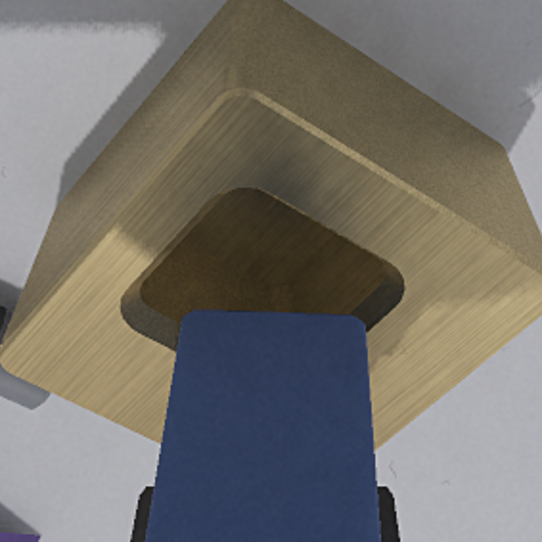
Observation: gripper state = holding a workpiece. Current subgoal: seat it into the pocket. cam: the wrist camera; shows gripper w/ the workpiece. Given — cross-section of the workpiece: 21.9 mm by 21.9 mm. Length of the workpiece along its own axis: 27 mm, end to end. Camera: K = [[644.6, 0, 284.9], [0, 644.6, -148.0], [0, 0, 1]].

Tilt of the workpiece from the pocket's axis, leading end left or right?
right
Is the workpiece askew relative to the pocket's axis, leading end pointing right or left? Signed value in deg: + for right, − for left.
+2
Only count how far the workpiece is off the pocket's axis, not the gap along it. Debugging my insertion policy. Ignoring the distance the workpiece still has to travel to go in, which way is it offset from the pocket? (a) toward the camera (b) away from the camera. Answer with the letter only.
b
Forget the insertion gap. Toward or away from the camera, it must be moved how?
Toward the camera
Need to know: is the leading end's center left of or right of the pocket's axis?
right
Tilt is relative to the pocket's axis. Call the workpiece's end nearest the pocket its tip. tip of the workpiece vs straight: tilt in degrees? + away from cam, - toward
-7°
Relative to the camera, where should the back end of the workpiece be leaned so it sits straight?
Toward the camera
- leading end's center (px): (274, 362)
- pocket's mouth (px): (261, 298)
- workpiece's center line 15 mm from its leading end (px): (266, 527)
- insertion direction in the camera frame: [0.00, -0.32, 0.95]
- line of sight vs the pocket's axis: 53°
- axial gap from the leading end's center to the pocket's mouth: 1.6 mm
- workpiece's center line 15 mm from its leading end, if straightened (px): (271, 518)
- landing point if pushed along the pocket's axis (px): (274, 348)
